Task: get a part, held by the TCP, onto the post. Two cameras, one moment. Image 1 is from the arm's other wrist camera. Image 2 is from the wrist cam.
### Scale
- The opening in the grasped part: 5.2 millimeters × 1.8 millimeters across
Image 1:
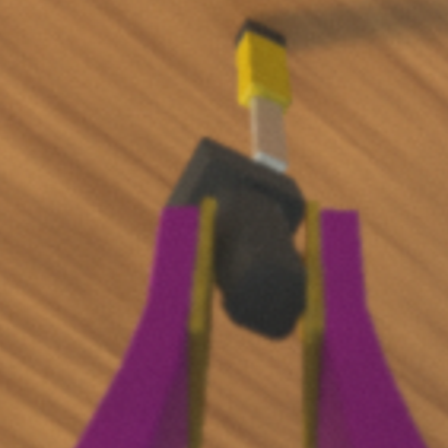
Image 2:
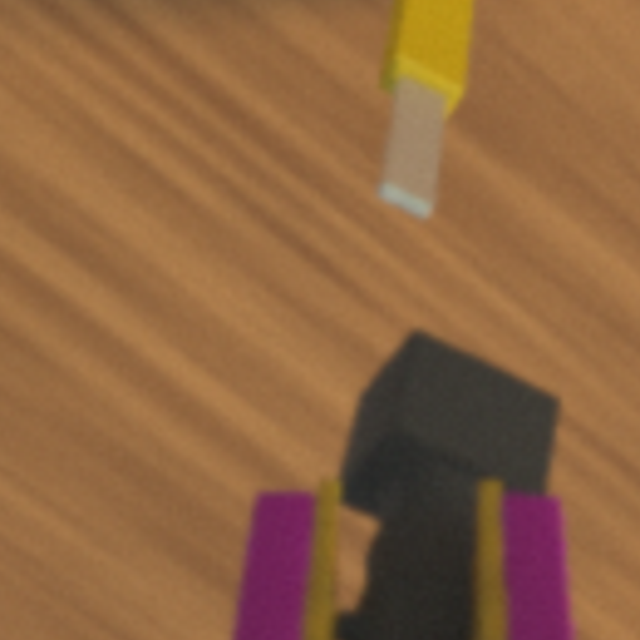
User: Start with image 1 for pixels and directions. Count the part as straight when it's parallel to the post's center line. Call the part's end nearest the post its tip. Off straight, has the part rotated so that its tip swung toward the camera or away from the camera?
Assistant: Away from the camera

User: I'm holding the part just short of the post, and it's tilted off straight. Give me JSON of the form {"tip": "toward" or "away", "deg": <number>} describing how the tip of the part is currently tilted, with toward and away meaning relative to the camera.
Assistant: {"tip": "away", "deg": 10}

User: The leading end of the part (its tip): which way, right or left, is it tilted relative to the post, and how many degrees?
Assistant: Left, 6°

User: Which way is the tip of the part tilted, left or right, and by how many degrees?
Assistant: Left, 6 degrees

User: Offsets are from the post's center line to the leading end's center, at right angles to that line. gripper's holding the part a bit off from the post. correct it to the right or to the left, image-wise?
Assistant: to the right

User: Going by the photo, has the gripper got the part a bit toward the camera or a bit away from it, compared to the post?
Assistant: A bit toward the camera, 6 mm.

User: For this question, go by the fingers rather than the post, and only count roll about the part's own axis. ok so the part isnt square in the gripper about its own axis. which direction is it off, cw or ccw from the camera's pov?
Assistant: cw

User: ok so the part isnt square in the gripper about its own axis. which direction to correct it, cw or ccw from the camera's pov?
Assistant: ccw
